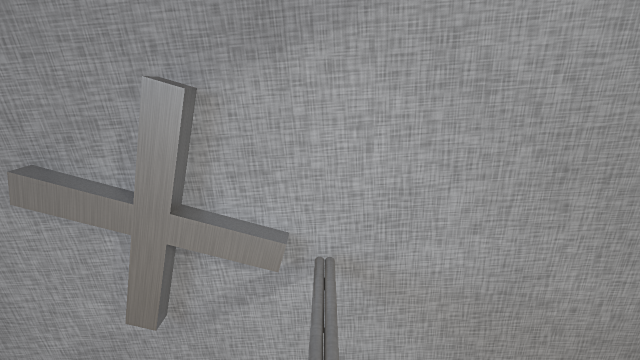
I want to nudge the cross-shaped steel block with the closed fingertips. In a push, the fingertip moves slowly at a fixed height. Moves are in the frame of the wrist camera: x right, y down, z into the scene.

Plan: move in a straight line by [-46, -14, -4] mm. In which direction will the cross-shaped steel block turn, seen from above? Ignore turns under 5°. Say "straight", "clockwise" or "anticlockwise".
straight

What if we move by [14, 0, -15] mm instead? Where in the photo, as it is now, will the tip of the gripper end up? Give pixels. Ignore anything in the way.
[351, 272]

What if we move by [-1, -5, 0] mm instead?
[322, 256]

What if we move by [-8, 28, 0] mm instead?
[311, 310]

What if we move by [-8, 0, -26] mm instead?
[309, 279]

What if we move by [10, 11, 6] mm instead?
[341, 278]
